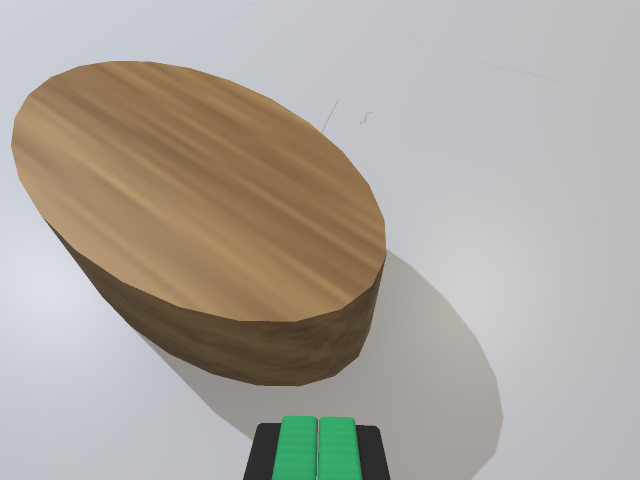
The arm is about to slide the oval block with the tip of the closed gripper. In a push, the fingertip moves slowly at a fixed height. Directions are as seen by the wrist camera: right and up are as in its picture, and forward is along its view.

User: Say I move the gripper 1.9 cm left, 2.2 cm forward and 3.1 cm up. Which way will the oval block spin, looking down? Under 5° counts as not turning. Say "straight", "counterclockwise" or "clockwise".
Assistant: straight
